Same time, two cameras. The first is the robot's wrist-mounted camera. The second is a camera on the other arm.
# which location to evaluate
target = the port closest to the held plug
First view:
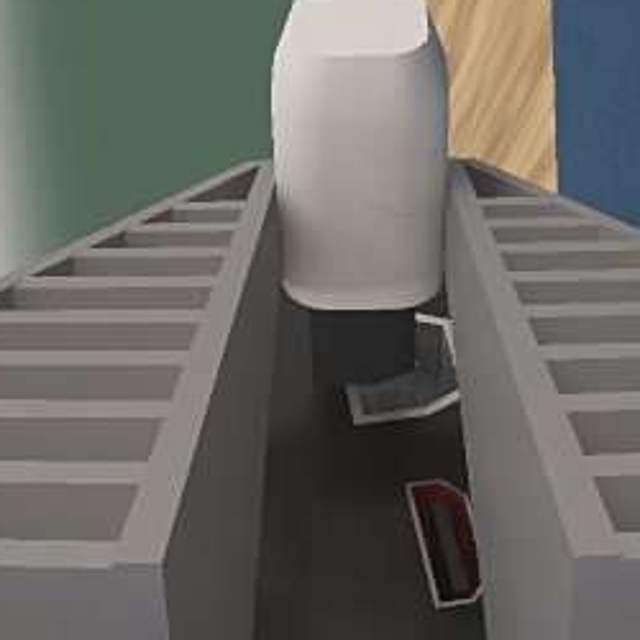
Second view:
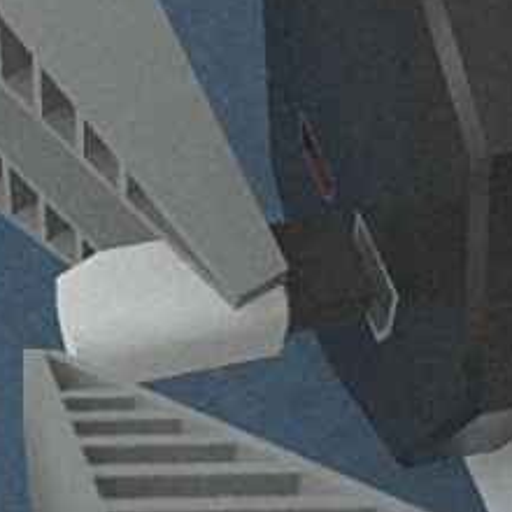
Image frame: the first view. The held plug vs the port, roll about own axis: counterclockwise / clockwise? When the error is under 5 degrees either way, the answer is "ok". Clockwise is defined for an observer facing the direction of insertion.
clockwise

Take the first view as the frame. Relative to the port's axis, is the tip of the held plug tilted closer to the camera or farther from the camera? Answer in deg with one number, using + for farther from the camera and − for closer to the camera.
0.0
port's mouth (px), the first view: x=402, y=362
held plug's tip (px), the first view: x=363, y=341
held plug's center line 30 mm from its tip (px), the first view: x=360, y=107
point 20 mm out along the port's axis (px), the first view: x=403, y=218
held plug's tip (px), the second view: x=352, y=272
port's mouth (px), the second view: x=371, y=283
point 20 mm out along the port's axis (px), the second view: x=230, y=311
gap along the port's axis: 3.4 mm
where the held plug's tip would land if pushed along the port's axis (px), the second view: x=376, y=267
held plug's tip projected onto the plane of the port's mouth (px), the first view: x=364, y=363
